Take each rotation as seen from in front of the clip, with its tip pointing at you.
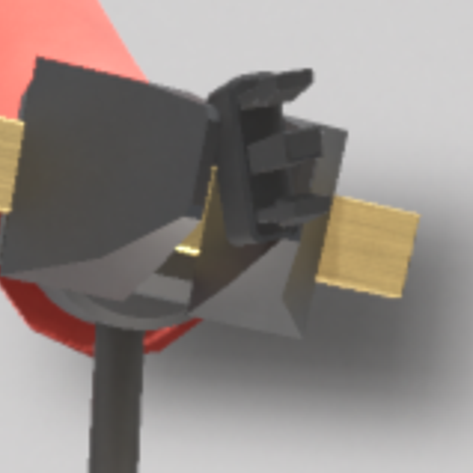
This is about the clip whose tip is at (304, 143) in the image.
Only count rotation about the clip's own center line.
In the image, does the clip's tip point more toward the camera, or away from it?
toward
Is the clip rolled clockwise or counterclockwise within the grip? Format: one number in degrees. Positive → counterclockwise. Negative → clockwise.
22
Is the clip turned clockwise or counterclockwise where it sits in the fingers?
counterclockwise
